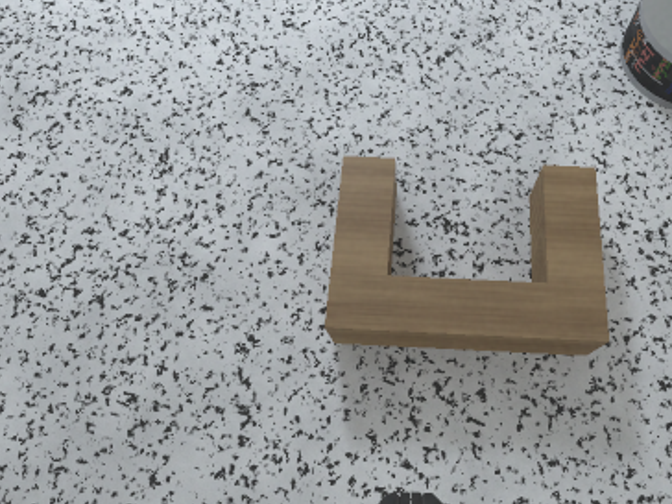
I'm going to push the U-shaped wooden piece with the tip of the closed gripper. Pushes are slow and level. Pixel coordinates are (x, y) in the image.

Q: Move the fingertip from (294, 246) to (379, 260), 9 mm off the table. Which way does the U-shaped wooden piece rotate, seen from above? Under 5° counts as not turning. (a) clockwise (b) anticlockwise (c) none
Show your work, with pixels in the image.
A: In the image, it goes mostly right.
The center of mass is at (464, 272). Projected to the push's height, it's at (462, 277).
The push's line passes through the center of mass.
Pushing right, through the center of mass, slides it with almost no turn.
Answer: c
